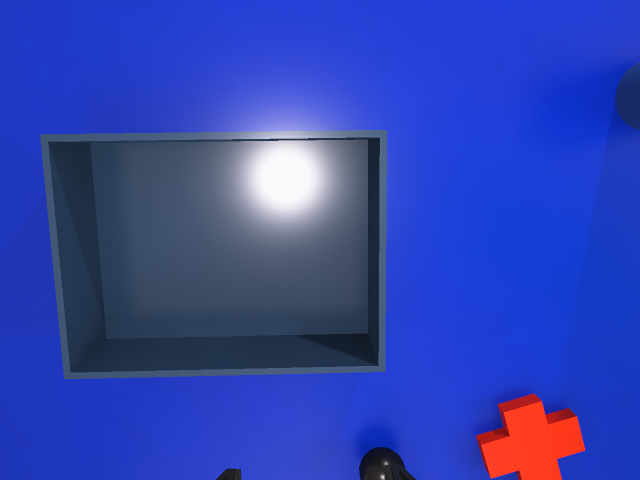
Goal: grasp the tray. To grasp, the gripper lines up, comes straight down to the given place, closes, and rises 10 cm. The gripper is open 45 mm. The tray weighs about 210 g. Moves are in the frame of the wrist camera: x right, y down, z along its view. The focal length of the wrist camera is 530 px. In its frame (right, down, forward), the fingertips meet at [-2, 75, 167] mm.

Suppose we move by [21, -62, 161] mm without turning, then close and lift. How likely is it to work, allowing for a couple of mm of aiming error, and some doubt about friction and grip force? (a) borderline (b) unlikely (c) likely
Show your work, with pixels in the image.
Open fingertips: [314, 260] and [386, 259]
Their height above the table: 38 mm
Way in: clear.
The fingers overlap it by 22 mm from their tips.
Width at the pads: 3 mm
Once gripped, the pads press on it head-on.
Weight: about 210 g
Center of mass: [230, 246], 93 mm horizontally from the middle of where it's gripped
The pads can hold that.
Answer: c

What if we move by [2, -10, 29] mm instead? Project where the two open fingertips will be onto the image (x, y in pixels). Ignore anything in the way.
[259, 416] and [381, 413]
